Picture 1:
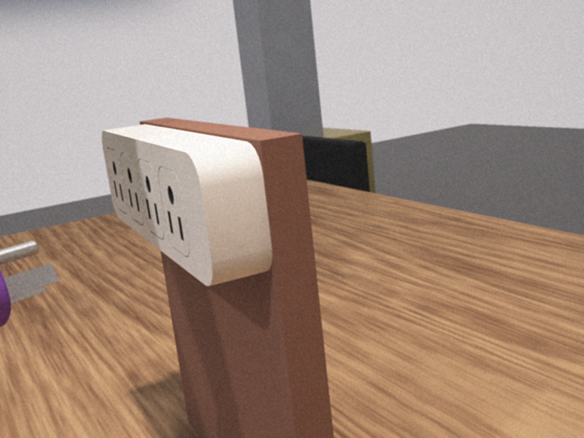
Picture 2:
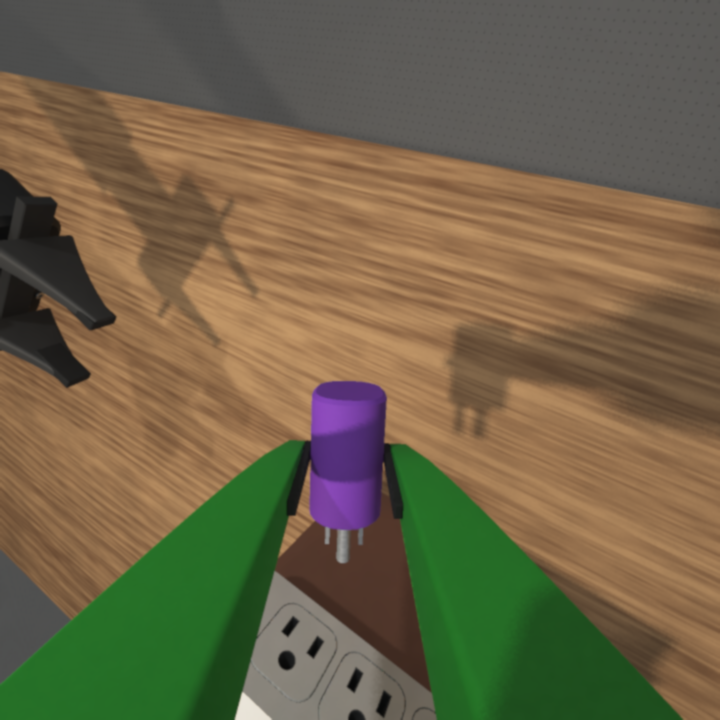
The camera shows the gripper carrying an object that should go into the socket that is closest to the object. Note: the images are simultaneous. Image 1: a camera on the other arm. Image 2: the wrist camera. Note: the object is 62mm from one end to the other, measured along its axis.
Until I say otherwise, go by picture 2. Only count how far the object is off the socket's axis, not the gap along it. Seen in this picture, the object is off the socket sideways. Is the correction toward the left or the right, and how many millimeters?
Toward the left, 2.0 mm
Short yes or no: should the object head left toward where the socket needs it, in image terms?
Yes
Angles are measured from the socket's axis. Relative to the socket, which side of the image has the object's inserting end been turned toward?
Right
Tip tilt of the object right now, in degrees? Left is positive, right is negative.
-19°
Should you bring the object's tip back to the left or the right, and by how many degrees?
The left, 19°
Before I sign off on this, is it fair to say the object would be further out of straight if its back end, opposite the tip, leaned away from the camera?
Yes
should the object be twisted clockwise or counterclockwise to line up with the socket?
clockwise
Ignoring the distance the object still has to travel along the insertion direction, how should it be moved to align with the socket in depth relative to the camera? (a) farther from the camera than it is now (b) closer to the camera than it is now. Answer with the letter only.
b
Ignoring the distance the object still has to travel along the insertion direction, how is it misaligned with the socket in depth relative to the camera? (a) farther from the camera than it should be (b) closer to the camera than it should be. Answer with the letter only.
a
